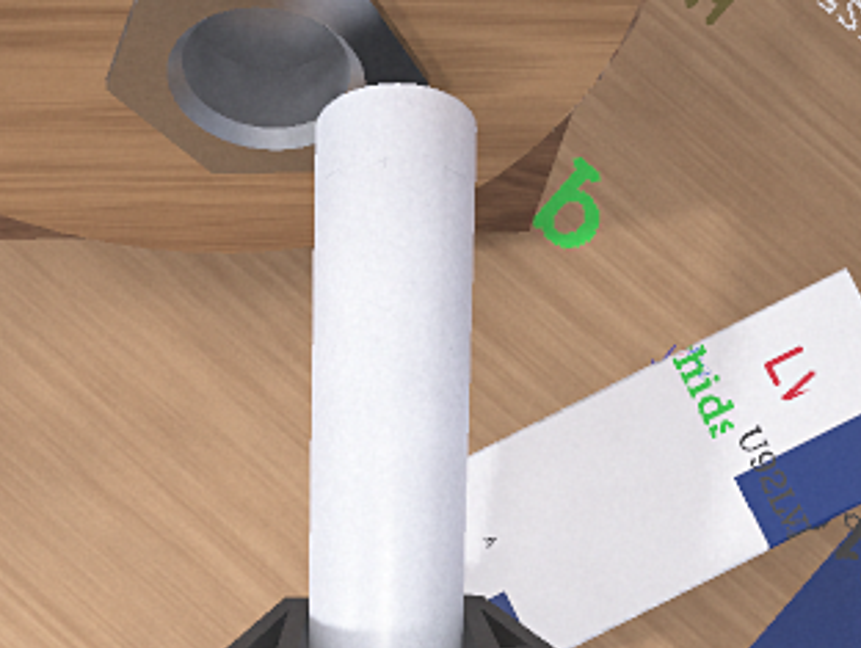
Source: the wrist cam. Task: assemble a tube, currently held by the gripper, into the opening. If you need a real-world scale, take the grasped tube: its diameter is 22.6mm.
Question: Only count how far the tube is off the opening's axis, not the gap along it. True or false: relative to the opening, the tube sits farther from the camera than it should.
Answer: True

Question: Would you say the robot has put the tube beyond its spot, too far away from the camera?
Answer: Yes

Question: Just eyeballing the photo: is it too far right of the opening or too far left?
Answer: It's too far right.

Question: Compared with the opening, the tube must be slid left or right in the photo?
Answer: Left

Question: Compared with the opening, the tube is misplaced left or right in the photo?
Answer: Right

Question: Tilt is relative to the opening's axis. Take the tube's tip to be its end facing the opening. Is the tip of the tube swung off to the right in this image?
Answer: Yes.

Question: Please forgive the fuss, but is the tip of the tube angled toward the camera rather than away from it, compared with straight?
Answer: Yes
